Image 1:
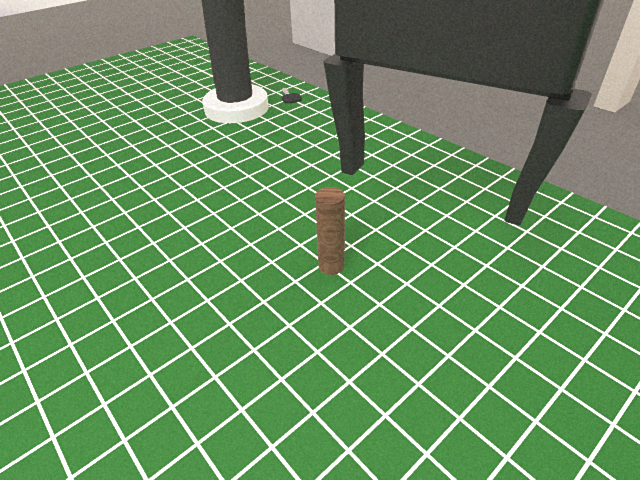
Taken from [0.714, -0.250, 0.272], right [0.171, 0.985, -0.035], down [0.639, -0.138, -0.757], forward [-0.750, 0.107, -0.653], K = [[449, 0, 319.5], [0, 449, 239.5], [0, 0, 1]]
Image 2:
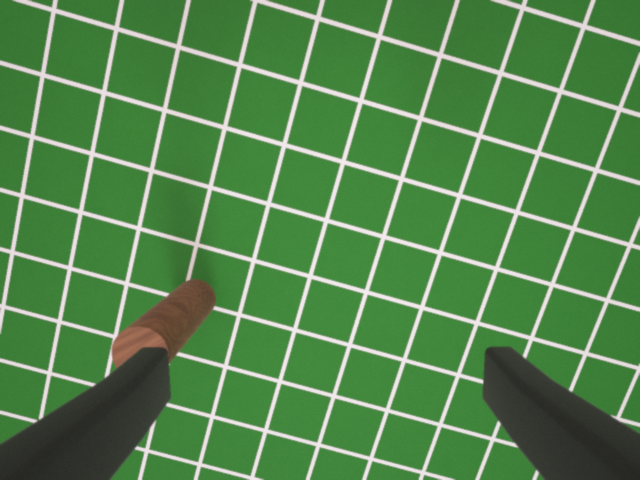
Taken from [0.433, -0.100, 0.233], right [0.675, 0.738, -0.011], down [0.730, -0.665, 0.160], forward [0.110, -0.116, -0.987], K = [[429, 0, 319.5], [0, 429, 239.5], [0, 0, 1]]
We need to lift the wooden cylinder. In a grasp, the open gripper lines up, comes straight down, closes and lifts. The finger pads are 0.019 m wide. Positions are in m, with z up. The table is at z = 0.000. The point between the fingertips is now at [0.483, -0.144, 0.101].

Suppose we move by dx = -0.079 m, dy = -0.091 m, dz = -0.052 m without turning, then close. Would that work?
No

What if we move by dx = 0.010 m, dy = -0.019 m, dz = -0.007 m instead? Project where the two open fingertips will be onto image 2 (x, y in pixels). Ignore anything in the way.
[159, 417] and [452, 417]

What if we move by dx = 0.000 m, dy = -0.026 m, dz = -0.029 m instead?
[151, 381] and [407, 380]

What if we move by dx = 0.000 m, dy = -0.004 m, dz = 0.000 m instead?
[160, 382] and [473, 382]

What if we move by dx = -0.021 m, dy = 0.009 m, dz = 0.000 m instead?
[142, 310] and [463, 309]

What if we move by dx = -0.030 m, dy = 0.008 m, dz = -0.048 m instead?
[172, 263] and [412, 262]

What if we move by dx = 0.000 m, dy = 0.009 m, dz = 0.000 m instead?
[189, 357] and [505, 357]

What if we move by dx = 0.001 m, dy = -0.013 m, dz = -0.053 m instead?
[193, 339] and [419, 339]
